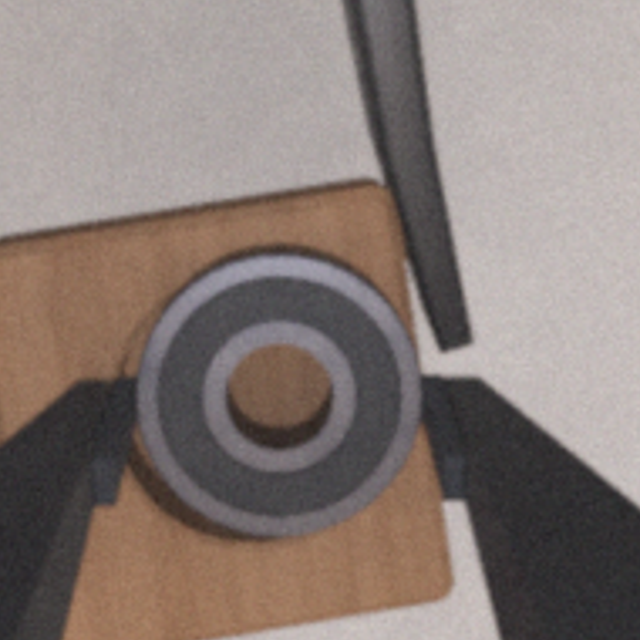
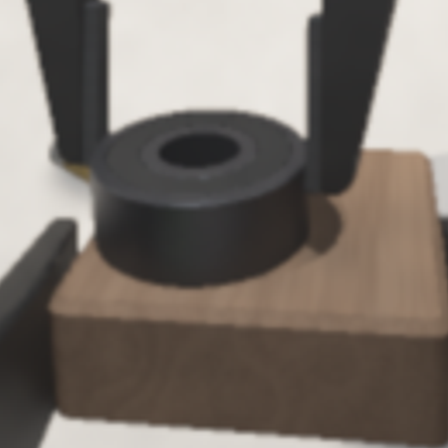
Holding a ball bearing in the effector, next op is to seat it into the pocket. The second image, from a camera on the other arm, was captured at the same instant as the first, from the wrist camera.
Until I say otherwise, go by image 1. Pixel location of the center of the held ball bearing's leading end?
(279, 376)

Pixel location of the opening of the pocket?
(252, 411)

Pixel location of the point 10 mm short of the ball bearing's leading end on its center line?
(279, 394)

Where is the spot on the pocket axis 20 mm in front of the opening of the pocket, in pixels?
(250, 457)

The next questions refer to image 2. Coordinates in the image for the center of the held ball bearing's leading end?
(202, 225)

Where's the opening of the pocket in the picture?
(233, 216)

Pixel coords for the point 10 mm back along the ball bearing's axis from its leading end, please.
(199, 160)

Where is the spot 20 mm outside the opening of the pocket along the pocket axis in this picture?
(227, 86)

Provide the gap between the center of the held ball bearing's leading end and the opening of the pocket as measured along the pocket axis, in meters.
0.0005 m

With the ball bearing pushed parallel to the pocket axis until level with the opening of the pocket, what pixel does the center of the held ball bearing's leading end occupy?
(202, 228)

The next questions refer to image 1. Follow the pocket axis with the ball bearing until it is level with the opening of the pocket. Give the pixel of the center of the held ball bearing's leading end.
(279, 375)

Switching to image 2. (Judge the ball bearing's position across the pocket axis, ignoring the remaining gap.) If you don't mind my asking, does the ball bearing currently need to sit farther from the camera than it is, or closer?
farther

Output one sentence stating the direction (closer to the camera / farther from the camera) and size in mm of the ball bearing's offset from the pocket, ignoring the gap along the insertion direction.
The ball bearing is 2.8 mm closer to the camera.

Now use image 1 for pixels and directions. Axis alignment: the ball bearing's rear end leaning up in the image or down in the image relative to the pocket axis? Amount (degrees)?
Up, 1°

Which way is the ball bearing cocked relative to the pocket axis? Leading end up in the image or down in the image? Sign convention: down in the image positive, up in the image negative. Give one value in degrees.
1

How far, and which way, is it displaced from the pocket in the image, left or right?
3.2 mm right

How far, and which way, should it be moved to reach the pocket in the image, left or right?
3.2 mm left
